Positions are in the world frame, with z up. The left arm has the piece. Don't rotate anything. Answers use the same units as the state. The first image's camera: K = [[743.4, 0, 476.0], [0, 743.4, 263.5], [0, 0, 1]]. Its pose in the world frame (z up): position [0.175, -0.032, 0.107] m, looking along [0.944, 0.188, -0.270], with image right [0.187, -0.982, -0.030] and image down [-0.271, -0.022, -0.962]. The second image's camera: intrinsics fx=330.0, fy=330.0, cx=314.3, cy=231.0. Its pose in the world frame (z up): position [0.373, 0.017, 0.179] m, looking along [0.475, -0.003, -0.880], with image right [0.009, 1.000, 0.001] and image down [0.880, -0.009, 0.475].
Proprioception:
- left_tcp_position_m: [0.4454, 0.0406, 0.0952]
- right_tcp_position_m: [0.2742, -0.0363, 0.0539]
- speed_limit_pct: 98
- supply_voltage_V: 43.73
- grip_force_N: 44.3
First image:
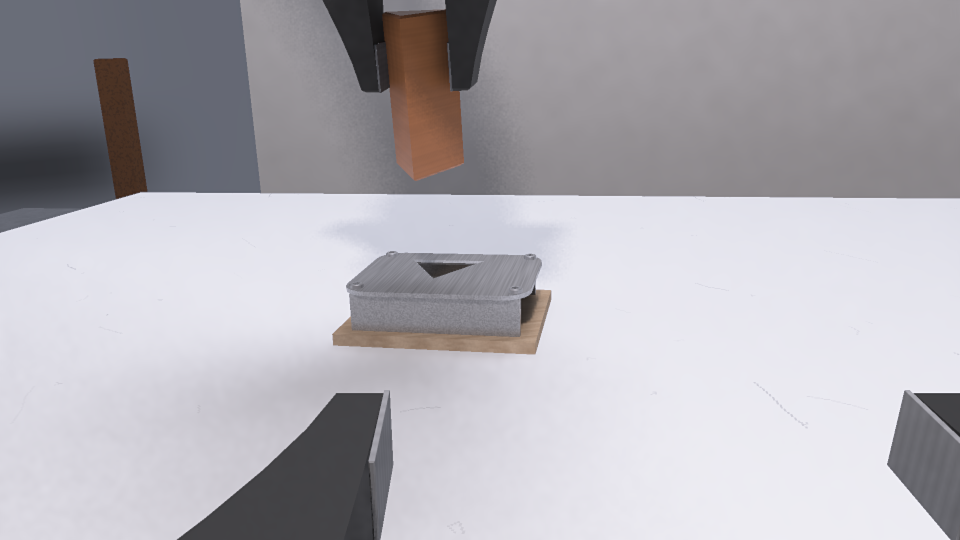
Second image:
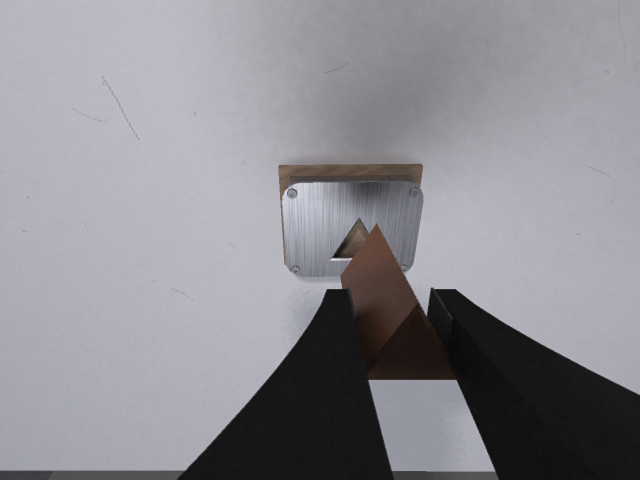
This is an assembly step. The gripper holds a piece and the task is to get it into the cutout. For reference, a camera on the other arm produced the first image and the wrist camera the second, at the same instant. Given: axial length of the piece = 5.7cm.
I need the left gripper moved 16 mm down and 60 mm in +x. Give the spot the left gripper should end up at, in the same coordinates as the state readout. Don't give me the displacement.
[0.5054, 0.0406, 0.0792]

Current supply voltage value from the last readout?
43.73 V
